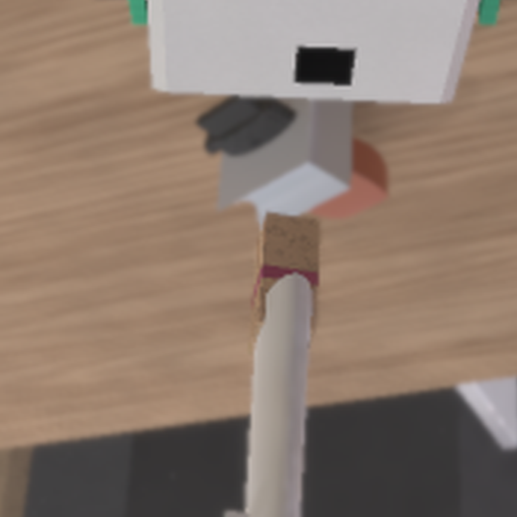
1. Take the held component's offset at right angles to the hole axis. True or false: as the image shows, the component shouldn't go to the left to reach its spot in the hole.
True
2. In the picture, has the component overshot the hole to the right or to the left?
It has overshot to the left.
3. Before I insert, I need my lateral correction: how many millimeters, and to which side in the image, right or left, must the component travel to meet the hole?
3.6 mm, right
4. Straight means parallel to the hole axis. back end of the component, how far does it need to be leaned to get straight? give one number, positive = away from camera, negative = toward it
+8°
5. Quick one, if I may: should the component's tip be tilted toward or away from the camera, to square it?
Toward
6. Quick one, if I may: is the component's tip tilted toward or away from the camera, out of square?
Away
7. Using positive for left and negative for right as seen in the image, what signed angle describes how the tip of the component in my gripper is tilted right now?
-2°
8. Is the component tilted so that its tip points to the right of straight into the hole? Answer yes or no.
yes
